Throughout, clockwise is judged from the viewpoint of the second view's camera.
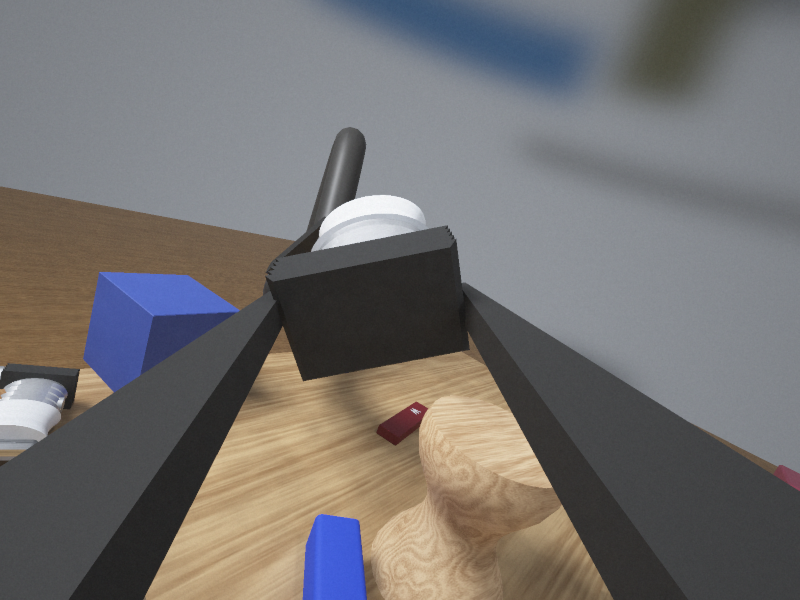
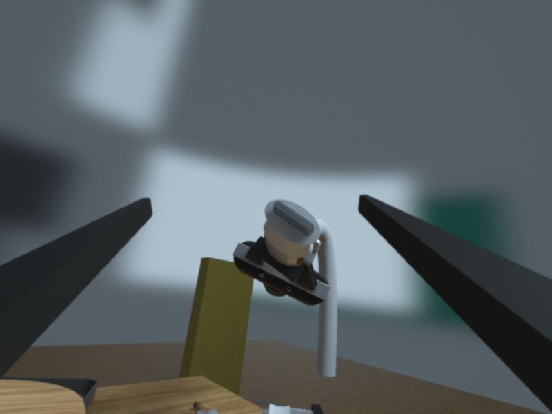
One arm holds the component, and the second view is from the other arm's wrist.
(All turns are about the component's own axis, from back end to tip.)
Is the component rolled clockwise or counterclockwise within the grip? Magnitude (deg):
Clockwise, 11°

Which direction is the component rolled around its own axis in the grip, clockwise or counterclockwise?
Clockwise
